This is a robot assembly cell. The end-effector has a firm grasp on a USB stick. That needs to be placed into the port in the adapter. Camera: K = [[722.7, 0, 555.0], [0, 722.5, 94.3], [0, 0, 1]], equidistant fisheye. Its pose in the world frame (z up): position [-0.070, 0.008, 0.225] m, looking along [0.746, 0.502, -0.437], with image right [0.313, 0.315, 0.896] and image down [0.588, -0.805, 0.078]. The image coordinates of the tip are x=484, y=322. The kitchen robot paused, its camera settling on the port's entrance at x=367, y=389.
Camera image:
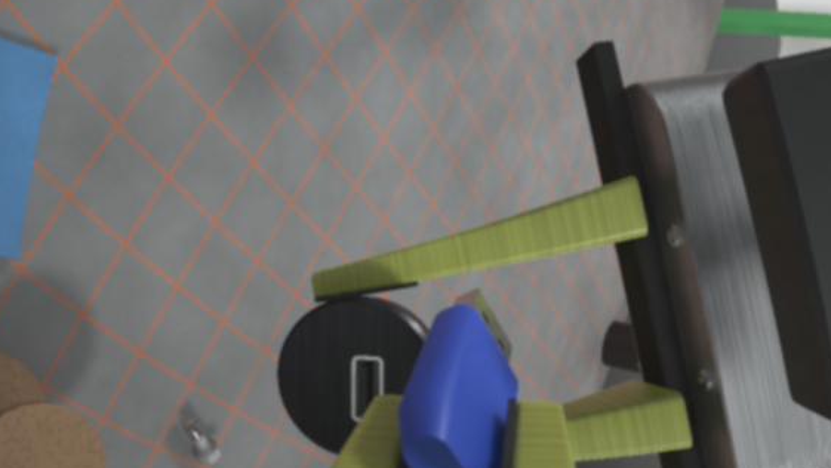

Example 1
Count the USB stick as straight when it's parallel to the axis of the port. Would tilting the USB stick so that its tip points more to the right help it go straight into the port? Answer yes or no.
no

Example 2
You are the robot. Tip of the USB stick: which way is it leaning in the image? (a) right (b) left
a

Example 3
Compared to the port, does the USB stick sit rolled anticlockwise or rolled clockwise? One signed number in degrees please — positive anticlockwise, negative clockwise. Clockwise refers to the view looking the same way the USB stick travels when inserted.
+28.5

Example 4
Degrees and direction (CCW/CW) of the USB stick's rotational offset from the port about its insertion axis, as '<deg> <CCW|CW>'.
28.5 CCW

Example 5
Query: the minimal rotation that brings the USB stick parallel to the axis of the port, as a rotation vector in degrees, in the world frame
[-11, -1, -19]

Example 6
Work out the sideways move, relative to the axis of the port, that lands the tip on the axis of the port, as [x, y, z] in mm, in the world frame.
[-3.8, -23.0, -16.6]

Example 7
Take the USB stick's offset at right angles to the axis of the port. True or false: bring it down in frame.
True

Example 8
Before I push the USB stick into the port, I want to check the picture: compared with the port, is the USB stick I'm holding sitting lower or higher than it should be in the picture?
higher

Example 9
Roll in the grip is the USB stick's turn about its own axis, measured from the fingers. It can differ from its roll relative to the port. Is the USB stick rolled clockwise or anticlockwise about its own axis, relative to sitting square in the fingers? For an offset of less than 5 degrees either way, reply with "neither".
anticlockwise

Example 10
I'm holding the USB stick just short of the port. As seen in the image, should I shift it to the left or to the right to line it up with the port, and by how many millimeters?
To the left, 23 mm

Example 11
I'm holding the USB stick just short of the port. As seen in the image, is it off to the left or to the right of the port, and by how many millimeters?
To the right, 23 mm

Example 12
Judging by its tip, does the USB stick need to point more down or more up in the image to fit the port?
down

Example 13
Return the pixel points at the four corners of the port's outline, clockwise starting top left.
x=355, y=358, x=380, y=360, x=379, y=419, x=354, y=418

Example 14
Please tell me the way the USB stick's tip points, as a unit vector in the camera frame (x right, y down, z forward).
[0.00, -0.10, 0.99]

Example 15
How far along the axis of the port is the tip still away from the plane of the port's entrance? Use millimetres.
Unclear when looking along the axis: roughly 17 to 33 mm. A side view would settle it.

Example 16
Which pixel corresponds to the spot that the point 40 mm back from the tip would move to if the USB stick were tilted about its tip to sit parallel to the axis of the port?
x=492, y=337

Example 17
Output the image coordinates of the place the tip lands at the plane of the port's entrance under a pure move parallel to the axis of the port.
x=480, y=315
